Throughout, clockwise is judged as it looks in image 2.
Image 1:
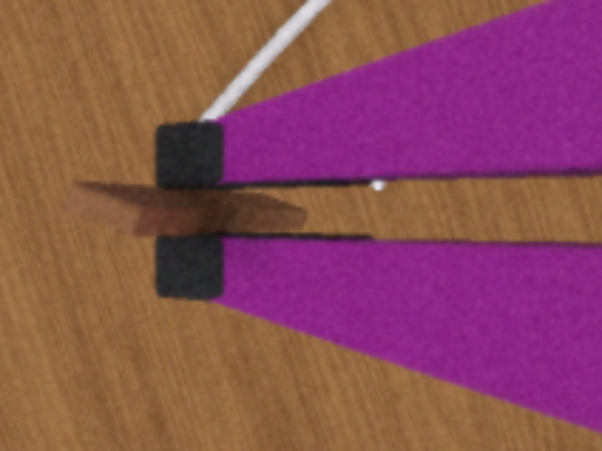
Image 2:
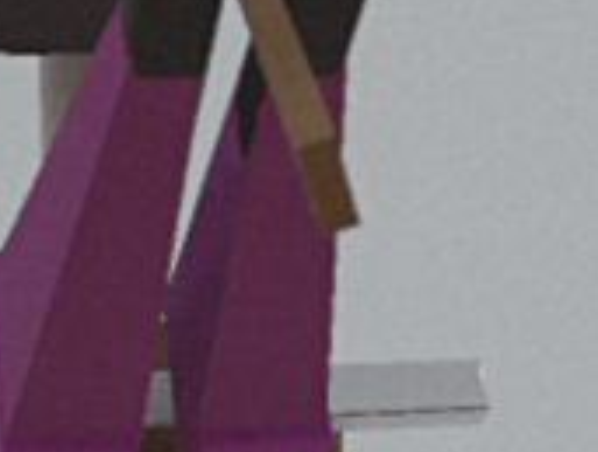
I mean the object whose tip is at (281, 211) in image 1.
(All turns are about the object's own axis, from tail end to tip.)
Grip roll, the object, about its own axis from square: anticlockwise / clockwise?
anticlockwise
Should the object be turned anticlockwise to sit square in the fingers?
no
